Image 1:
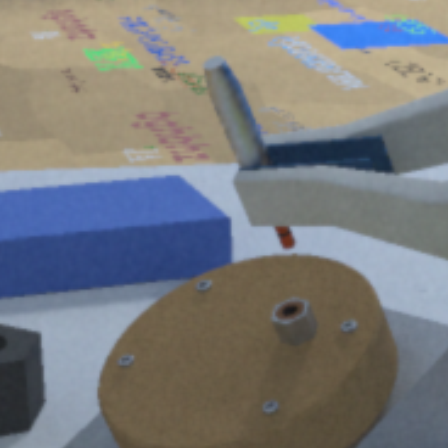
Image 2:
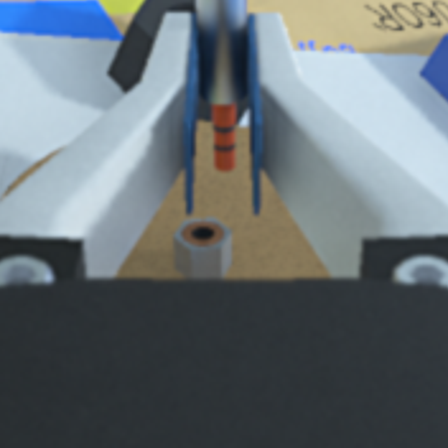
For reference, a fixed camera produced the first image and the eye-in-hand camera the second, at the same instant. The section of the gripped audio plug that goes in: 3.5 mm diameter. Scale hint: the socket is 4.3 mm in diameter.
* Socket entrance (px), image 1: (290,310)
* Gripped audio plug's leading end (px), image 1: (289,246)
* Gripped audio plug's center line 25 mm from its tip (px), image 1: (255,163)
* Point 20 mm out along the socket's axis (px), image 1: (263,246)
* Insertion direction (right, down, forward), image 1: [0.28, 0.70, 0.65]
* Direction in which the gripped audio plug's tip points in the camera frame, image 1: [0.28, 0.69, 0.66]
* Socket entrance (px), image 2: (202,233)
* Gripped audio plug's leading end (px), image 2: (224,168)
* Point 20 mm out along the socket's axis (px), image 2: (201,136)
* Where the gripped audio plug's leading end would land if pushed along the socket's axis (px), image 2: (224,249)
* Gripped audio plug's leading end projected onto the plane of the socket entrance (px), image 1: (311,299)
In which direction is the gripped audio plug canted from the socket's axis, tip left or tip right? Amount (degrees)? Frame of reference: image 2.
1° right
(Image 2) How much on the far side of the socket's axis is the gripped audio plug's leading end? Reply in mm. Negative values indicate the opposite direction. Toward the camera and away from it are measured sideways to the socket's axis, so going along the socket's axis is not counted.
-4.6
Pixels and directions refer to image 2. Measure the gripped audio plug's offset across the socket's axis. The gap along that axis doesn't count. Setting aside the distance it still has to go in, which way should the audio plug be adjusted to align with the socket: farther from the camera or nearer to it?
Farther
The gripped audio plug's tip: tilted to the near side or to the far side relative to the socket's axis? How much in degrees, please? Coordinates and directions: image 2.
0°
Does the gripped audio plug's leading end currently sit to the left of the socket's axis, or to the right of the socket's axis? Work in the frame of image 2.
Right
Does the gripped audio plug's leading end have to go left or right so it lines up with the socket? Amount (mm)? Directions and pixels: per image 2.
3.7 mm left
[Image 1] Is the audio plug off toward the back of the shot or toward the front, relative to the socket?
Toward the back
